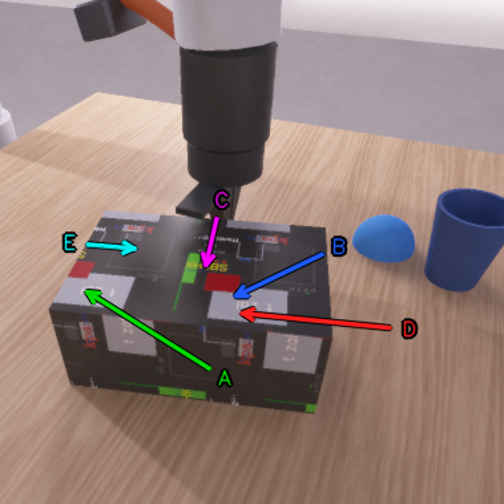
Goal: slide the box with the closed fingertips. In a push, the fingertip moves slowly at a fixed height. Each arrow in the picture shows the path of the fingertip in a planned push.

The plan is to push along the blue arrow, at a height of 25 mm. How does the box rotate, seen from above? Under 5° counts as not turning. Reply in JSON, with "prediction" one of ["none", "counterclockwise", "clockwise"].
{"prediction": "clockwise"}
